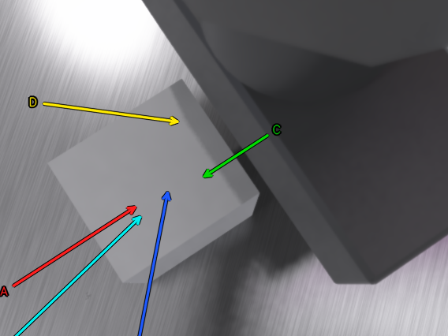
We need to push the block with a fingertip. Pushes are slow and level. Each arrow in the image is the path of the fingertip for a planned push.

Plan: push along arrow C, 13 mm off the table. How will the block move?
It slides along with almost no turn.

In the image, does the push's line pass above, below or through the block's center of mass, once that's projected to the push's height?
Through it

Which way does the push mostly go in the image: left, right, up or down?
left

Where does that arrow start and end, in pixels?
From (267, 135) to (204, 176)
